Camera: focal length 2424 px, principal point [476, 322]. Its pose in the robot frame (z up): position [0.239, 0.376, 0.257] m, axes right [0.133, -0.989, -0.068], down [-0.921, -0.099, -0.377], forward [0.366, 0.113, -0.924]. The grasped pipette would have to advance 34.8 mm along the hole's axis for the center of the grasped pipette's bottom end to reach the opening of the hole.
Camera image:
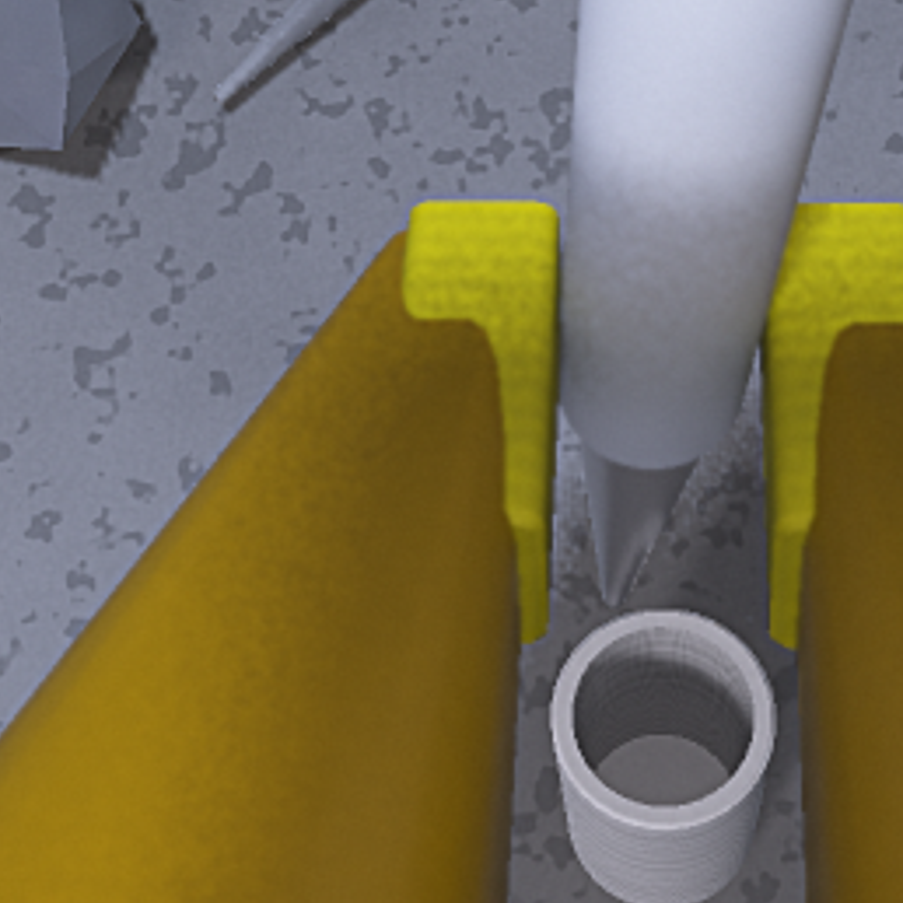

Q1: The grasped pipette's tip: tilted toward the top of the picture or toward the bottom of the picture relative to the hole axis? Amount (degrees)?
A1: 0 deg
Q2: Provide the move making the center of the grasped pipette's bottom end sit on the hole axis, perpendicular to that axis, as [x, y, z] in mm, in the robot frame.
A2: [0.3, -3.4, 0.0]
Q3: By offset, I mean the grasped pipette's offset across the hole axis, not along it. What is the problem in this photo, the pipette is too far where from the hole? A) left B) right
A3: A
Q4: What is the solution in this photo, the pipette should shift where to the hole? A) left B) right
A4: B
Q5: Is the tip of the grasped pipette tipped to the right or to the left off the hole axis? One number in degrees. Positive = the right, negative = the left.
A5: -3
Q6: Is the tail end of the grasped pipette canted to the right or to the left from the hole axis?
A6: Right
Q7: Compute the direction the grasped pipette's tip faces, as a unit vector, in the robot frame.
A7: [-0.01, 0.06, -1.00]
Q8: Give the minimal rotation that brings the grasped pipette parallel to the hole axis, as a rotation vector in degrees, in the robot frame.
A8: [-3, 0, 0]
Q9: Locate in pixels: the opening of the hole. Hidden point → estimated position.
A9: [663, 715]
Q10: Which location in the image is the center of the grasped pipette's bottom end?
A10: [614, 595]
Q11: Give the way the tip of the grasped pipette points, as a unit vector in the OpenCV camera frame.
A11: [0.01, 0.38, 0.93]
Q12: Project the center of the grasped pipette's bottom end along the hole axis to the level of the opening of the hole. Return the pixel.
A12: [620, 714]
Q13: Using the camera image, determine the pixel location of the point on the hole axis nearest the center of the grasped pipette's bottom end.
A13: [665, 597]
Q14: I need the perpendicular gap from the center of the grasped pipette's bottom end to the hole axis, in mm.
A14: 3.4 mm
